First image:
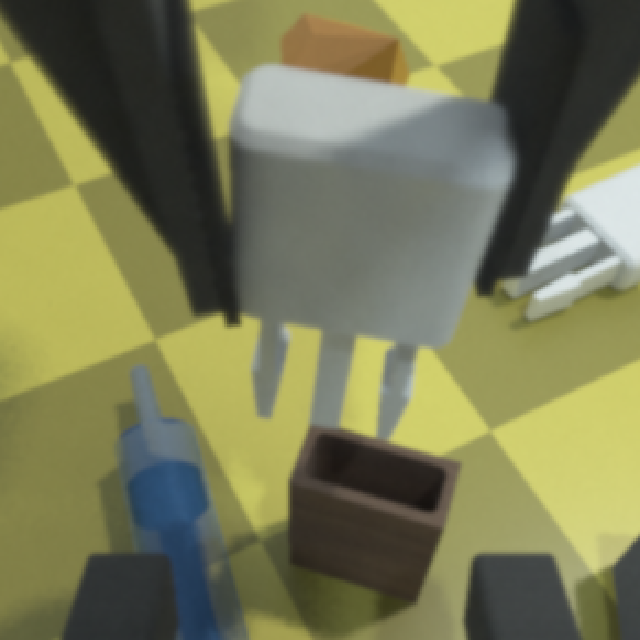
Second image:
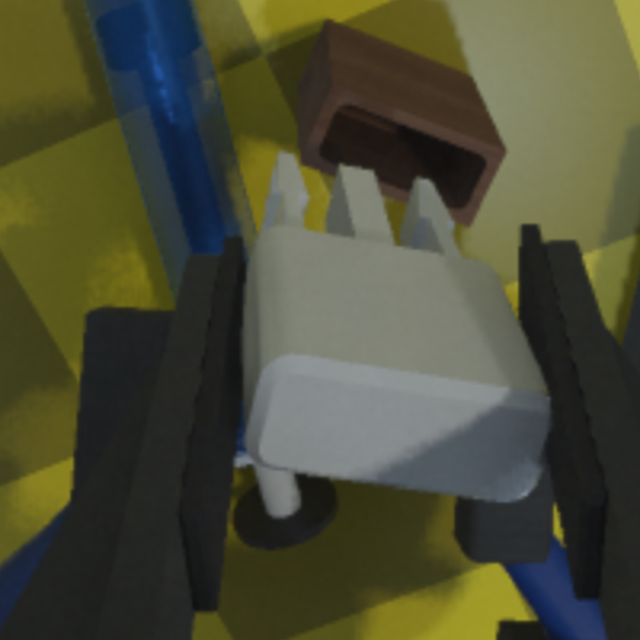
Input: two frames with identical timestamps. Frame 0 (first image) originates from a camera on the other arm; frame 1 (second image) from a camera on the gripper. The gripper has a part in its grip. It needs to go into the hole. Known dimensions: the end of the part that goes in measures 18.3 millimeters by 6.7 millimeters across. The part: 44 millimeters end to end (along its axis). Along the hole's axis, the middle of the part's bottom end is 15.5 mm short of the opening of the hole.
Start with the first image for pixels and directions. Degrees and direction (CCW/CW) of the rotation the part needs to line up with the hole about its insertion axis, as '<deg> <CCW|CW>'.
9.1 CW
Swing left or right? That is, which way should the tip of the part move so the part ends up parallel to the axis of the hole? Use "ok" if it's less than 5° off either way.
ok
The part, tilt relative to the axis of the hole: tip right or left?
Left
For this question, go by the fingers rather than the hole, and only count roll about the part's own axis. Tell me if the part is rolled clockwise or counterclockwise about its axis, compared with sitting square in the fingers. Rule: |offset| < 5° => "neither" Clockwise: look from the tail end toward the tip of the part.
Clockwise
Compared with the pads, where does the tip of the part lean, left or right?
Left
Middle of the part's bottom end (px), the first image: [327, 405]
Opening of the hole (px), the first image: [375, 472]
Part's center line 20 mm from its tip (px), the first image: [344, 305]
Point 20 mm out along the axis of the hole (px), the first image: [389, 393]
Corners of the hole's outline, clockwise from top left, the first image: [318, 430], [449, 468], [436, 515], [301, 475]
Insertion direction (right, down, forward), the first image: [-0.03, 0.53, 0.85]
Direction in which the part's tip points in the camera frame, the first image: [-0.08, 0.51, 0.85]
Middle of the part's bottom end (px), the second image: [348, 195]
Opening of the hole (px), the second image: [403, 157]
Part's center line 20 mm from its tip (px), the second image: [368, 283]
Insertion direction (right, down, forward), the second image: [-0.04, -0.38, 0.93]
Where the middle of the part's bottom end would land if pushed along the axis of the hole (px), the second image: [342, 144]
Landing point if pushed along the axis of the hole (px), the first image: [323, 464]
